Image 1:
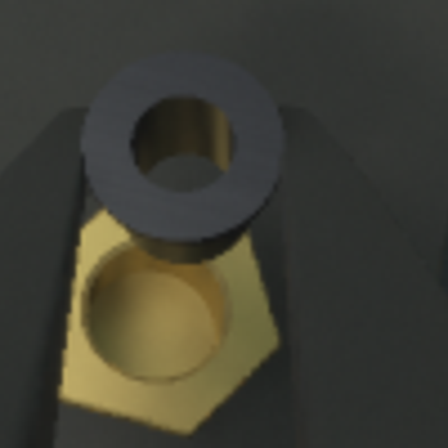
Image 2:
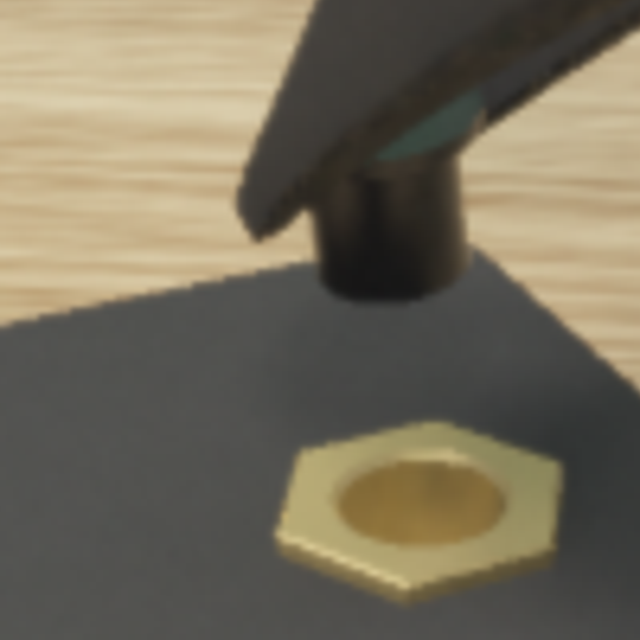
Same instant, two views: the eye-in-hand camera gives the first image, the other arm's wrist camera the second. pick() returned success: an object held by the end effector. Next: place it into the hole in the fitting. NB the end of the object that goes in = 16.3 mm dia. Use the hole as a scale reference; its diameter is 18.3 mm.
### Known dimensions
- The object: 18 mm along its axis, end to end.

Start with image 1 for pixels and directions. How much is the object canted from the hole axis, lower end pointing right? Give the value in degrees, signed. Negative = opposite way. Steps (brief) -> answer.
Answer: Lower end at (186, 198)
10 mm back along its center line: (184, 169)
If it were straight, that would be at (194, 169)
The difference has a component of 9.6 px left
At about 8.9 px/mm, that's 9.6 / 8.9 = 1.1 mm
Its rear end leans asin(1.1 / 10) = 6° that way, so its lower end points right
Answer: +6

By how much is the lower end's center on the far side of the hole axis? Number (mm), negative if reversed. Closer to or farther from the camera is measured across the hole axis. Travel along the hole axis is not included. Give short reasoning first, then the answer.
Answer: Image 1: lower end at (186, 198), hole at (156, 308)
Image 2: lower end at (393, 265), hole at (421, 496)
Let g be the gap along the axis, d the offset away from image 1's camera, and s the offset to the right in image 1
s ≈ 0.0 mm
In image 1 it looks 13.3 mm out along the axis: 0.27 g + 0.96 d = 13.3
In image 2 it looks 24.5 mm out along the axis: 0.85 g + 0.48 d + 0.22 s = 24.5
Solving: g = 25.0 mm, d = 6.8 mm
Answer: +6.8

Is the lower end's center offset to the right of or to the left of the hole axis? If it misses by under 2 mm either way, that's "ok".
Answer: ok
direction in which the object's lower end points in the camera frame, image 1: [0.00, 0.37, 0.93]
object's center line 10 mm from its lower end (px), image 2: (382, 181)
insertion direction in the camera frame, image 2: [0.02, 0.86, 0.51]
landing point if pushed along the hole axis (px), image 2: (397, 468)
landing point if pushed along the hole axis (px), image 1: (169, 261)
